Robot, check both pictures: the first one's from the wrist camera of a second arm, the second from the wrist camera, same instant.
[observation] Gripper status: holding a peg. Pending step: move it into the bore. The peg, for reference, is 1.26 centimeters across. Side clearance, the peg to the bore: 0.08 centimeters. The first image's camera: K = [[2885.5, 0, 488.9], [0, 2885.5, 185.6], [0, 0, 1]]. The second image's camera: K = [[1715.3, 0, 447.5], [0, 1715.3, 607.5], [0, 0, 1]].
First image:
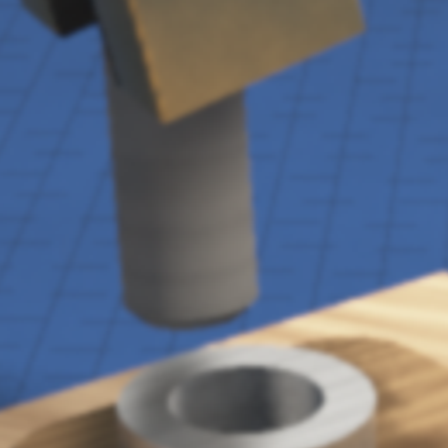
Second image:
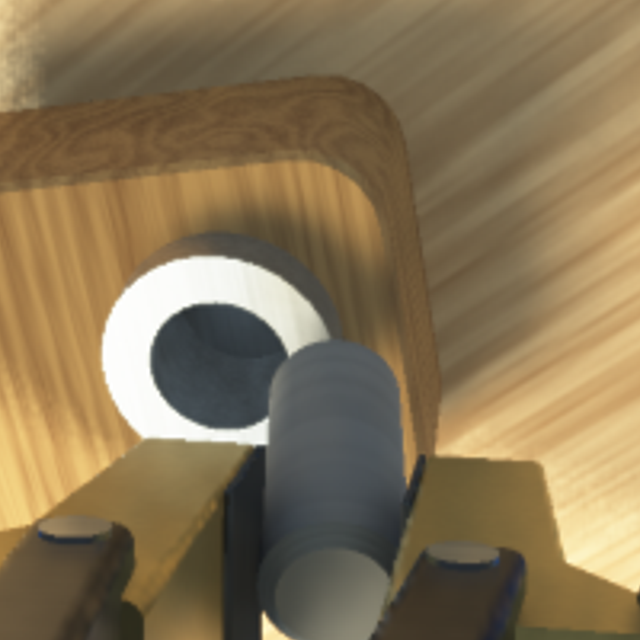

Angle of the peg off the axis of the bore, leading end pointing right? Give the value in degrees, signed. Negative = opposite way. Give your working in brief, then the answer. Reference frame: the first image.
Leading end at [191, 313]
10 mm back along its center line: [184, 211]
If it were straight, that would be at [188, 215]
The difference has a component of 4.6 px left
At about 10.84 px/mm, that's 4.6 / 10.84 = 0.4 mm
Its back end leans asin(0.4 / 10) = 2° that way, so its leading end points right
So: 2

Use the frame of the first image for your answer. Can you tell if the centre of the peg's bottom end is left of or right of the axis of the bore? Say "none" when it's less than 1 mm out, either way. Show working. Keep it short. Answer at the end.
Leading end at [191, 313], bore at [246, 399]
Gap along the axis ≈ 3.8 mm
Pushed straight in, it lands at [193, 350]
Its miss has a component of 52.3 px left
Scale that way ≈ 10.83 px/mm
Offset = 52.3 / 10.83 = 4.8 mm
So: left

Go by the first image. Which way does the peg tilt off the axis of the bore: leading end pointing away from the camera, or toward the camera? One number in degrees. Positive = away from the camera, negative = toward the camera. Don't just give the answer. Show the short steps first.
If it were straight, the peg would be seen about 66° from end-on
It's seen about 71° from end-on
Its back end leans 71 - 66 = 5° away from the camera, so its leading end points toward the camera
So: -5

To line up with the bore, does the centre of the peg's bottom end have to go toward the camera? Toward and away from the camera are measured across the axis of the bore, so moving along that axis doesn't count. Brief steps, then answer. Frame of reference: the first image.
The first image: leading end at [191, 313], bore at [246, 399]
The second image: leading end at [335, 391], bore at [220, 367]
Let g be the gap along the axis, d the offset away from the first image's camera, and s the offset to the right in the first image
s ≈ -4.8 mm
In the first image it looks 8.2 mm out along the axis: 0.9 g + 0.44 d = 8.2
In the second image it looks 11.2 mm across the axis (right is positive): 1.0 d - 0.07 s = 11.2
Solving: g = 3.8 mm, d = 10.9 mm
So: yes
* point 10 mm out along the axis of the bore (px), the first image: [244, 299]
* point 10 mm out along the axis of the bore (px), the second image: [202, 415]
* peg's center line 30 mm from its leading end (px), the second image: [334, 559]
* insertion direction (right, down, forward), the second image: [0.05, -0.56, 0.82]
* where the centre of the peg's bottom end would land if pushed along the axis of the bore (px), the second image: [339, 374]
